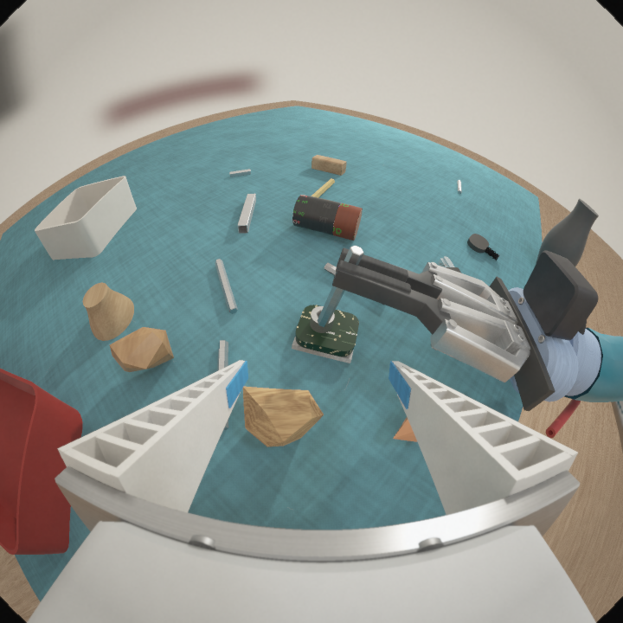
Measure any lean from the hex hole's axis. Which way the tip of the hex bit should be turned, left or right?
It should be turned to the right.
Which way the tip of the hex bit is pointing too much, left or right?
It points too much to the left.
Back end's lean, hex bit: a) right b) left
a
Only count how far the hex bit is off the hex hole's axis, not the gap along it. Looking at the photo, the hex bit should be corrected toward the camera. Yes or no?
No
